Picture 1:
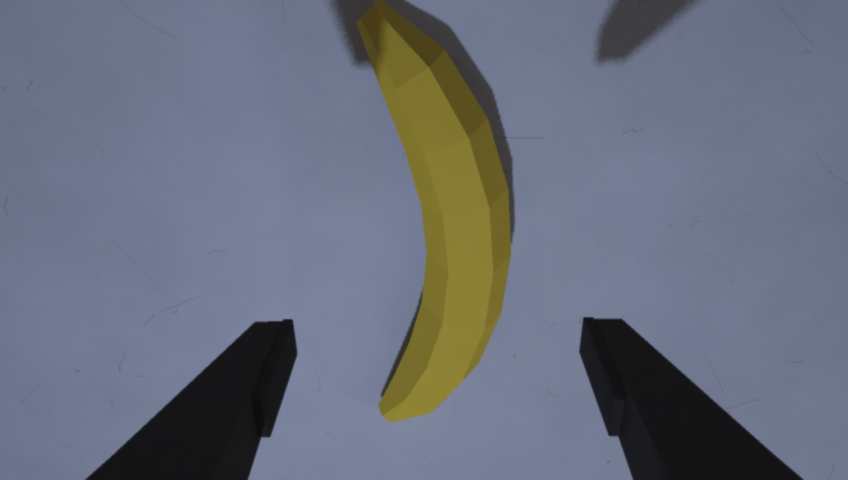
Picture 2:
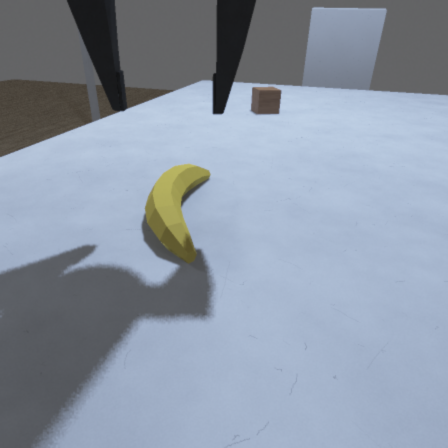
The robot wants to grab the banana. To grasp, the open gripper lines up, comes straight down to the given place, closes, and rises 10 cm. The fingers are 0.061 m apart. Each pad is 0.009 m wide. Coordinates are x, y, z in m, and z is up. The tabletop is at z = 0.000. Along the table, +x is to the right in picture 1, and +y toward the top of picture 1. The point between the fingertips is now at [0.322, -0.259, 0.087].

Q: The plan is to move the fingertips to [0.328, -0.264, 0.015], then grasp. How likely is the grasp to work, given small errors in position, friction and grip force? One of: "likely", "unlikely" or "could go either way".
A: could go either way

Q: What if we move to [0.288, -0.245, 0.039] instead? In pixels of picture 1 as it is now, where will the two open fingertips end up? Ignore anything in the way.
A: [205, 191] and [425, 188]

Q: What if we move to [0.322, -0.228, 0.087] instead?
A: [280, 205] and [599, 201]

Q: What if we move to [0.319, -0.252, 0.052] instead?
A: [310, 234] and [544, 232]

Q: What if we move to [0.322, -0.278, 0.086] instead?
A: [304, 401] and [569, 399]
